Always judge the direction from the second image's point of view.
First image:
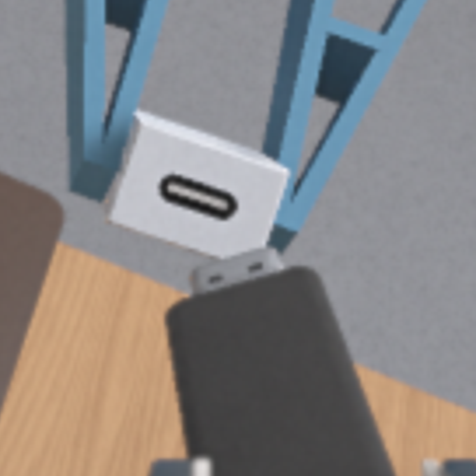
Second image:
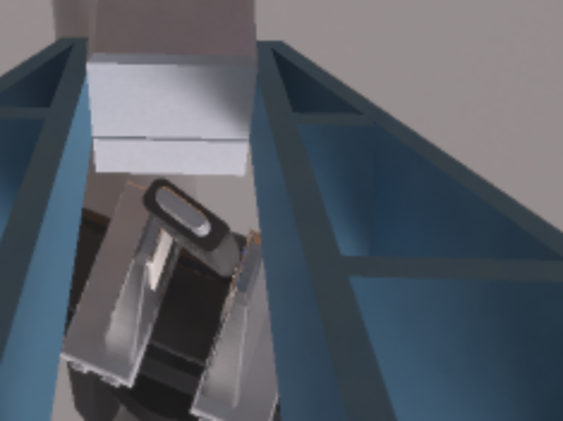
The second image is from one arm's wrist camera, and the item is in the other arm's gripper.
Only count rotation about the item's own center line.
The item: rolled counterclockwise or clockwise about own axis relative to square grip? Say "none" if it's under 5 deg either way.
Clockwise
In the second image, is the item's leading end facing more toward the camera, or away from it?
Toward
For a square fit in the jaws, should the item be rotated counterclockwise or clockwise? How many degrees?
15 deg counterclockwise
